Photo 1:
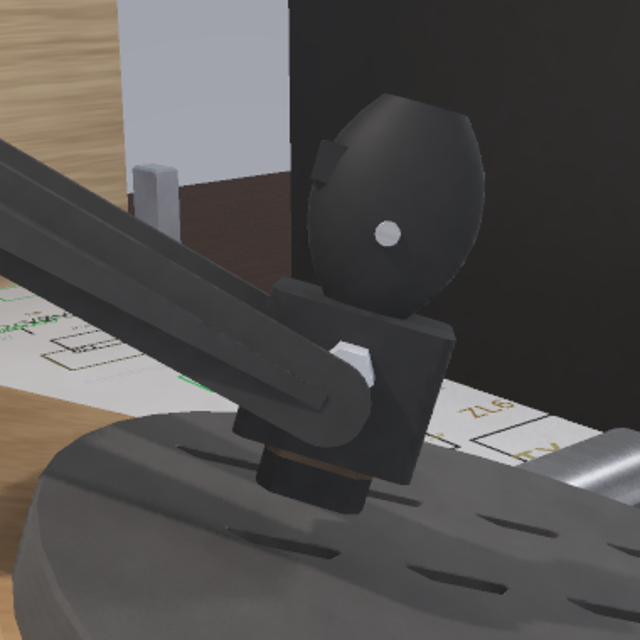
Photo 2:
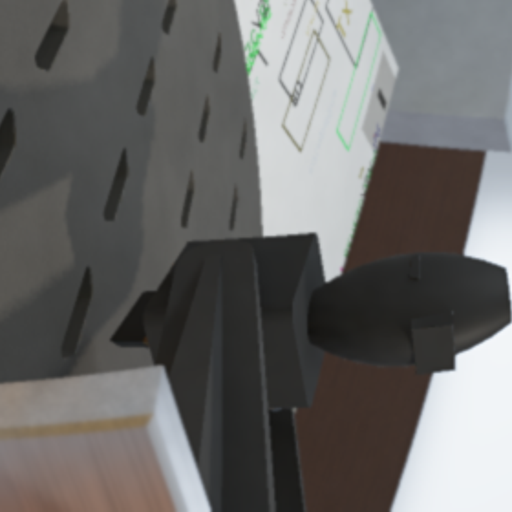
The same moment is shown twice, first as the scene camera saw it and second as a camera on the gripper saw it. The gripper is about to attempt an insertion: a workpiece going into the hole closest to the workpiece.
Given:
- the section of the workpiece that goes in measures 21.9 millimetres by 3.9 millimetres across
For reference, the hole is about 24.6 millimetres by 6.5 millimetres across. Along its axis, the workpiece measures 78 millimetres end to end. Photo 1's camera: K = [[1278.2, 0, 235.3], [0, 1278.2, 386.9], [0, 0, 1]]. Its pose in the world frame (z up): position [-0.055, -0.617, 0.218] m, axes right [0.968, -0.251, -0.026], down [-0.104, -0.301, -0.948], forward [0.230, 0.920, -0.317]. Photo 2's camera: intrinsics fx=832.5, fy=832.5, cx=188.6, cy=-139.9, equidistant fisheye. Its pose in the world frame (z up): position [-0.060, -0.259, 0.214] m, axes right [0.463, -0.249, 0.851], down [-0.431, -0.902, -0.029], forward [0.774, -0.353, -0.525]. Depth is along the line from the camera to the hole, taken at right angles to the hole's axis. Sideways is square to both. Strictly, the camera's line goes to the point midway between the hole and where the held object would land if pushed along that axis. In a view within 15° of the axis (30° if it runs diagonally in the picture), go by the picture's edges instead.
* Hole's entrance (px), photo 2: [79, 315]
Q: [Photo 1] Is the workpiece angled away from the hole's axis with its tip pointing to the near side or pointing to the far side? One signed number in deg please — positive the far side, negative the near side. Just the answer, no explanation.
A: -1
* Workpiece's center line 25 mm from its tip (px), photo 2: [243, 320]
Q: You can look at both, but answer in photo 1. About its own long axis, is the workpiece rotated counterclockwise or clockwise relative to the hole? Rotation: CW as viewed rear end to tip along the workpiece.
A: Clockwise
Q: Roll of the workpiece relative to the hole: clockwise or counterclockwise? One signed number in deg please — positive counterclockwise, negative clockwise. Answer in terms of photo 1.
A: -23
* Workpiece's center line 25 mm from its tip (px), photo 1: [343, 379]
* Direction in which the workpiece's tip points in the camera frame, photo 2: [-0.94, 0.19, 0.27]
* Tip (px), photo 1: [306, 500]
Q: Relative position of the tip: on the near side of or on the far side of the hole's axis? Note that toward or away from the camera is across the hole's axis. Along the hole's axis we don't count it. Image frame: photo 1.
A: Near side
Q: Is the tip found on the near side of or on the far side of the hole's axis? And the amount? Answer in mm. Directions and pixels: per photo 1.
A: 2.0 mm to the near side
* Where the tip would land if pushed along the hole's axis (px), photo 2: [83, 321]
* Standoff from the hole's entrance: 10.5 mm
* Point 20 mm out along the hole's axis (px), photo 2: [169, 315]
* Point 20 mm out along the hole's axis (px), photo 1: [319, 451]
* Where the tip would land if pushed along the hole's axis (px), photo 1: [289, 548]
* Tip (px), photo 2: [128, 321]
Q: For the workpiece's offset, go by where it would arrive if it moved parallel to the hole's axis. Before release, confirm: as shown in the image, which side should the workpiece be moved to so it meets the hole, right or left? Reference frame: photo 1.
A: Left
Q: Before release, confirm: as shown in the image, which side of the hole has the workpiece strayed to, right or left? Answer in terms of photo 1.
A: Right
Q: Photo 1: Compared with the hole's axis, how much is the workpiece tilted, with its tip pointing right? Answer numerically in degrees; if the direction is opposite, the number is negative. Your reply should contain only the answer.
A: 3
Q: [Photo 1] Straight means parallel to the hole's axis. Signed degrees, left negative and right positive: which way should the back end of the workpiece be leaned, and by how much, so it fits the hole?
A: +3°
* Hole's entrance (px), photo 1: [286, 544]
